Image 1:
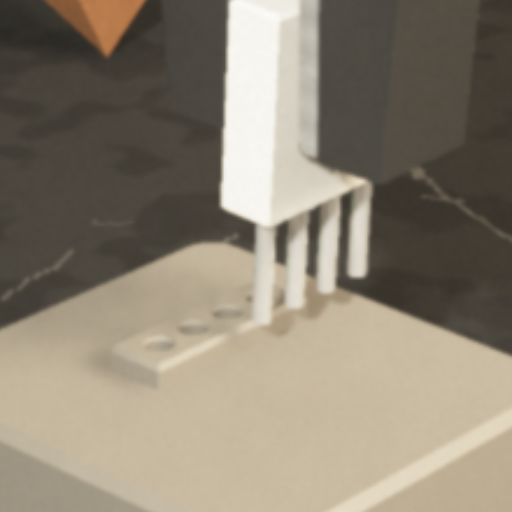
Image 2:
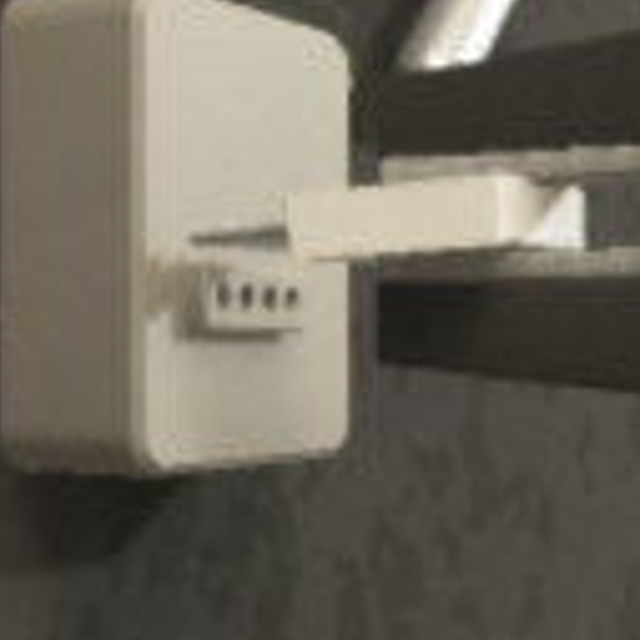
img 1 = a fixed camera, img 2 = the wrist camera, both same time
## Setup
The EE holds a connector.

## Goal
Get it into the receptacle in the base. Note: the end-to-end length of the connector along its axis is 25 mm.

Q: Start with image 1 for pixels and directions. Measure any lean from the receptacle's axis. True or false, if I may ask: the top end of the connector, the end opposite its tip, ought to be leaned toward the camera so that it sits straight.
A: False

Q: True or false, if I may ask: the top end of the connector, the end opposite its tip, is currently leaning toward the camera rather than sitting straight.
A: True

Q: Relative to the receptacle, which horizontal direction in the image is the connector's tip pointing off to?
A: Left

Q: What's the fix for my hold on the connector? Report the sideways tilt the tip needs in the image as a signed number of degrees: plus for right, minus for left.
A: 2°

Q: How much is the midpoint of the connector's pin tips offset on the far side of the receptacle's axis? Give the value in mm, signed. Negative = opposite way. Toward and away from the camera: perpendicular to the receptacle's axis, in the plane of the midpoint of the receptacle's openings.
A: 1.5

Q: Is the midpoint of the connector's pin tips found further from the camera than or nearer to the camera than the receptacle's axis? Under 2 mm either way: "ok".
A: ok
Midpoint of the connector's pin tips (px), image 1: [309, 296]
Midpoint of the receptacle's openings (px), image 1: [210, 319]
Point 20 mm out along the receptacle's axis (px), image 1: [213, 64]
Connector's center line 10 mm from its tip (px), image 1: [316, 173]
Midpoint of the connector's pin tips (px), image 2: [232, 240]
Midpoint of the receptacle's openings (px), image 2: [259, 299]
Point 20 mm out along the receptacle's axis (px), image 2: [494, 296]
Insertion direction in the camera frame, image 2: [-0.86, 0.00, 0.51]
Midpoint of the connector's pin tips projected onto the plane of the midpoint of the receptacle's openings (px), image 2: [219, 240]
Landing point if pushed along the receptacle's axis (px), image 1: [309, 310]
